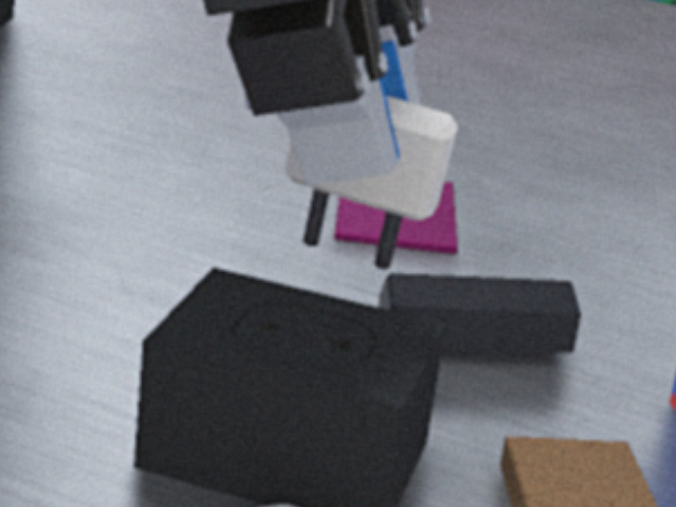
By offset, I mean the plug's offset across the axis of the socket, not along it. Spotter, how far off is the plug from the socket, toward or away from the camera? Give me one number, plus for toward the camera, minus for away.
-7 mm
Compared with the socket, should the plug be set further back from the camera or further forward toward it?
Further forward
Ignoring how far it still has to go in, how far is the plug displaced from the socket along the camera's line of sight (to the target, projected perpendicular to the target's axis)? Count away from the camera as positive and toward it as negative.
+7 mm
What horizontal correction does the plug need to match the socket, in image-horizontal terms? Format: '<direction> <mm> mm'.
left 8 mm
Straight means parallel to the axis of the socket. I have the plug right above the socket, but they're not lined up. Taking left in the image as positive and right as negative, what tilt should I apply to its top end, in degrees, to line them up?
5°
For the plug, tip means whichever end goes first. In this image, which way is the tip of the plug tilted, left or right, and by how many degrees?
Left, 5 degrees
